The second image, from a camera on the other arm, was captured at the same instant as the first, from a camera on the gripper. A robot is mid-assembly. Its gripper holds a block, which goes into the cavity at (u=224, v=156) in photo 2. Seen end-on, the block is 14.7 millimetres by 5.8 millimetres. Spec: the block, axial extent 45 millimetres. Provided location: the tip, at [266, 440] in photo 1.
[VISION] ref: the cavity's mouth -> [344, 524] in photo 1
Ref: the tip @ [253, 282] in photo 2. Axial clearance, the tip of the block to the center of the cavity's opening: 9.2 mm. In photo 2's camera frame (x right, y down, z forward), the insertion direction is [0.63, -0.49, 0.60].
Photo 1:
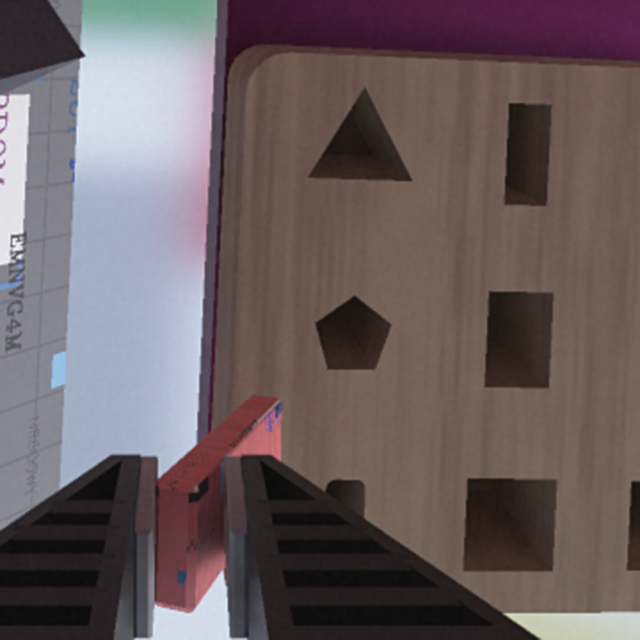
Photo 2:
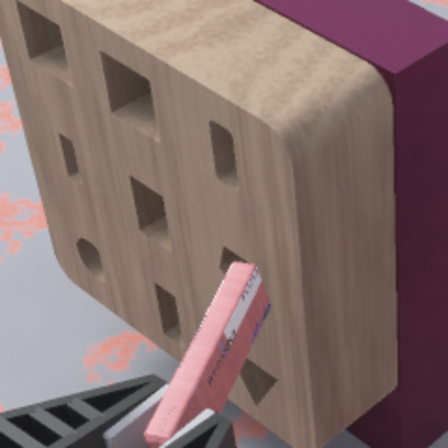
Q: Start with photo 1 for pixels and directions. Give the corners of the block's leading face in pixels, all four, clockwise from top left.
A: [255, 399], [277, 402], [276, 482], [254, 479]
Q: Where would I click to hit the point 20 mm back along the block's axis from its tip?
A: [231, 479]
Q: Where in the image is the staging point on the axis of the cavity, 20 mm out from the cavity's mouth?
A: [375, 601]
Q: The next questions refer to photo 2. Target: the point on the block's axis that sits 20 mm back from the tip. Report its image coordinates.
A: [216, 357]
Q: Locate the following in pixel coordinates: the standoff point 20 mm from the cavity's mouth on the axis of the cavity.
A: [149, 200]
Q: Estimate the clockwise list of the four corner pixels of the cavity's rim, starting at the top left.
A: [208, 117], [232, 132], [239, 193], [216, 178]
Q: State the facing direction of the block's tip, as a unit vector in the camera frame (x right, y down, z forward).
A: [0.26, -0.75, 0.61]
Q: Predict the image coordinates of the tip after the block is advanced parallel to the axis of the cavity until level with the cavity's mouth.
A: [285, 260]
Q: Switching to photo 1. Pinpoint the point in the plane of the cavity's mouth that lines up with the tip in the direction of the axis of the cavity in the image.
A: [258, 414]
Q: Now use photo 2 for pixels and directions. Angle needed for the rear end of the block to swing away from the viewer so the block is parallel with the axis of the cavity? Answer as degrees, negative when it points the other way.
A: 10
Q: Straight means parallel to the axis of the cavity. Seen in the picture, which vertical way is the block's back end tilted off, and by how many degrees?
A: Down, 24°
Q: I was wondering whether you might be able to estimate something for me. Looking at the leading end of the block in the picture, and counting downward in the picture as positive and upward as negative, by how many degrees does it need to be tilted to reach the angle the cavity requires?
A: +24°
